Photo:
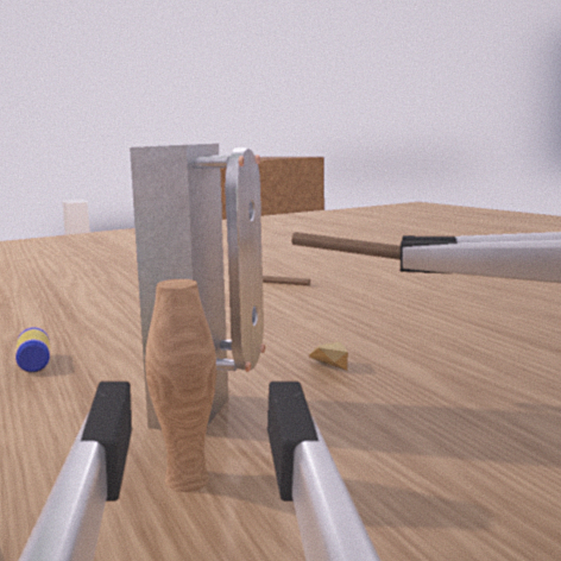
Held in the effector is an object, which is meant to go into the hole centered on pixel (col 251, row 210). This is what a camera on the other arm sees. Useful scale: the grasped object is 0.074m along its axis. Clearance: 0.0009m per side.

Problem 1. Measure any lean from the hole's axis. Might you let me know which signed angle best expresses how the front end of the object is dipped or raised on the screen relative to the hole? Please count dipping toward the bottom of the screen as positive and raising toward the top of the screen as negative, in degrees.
-7°
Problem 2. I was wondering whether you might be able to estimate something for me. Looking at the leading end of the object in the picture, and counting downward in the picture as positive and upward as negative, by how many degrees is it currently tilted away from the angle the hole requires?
-7°
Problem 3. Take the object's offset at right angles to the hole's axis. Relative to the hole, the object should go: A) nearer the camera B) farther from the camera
A
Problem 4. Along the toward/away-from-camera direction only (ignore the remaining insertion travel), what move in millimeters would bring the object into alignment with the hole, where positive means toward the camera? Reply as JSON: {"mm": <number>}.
{"mm": 35}
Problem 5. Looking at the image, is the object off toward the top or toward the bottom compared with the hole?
It's off toward the bottom of the image.
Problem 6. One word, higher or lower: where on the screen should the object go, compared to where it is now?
higher
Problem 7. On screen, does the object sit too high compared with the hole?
No
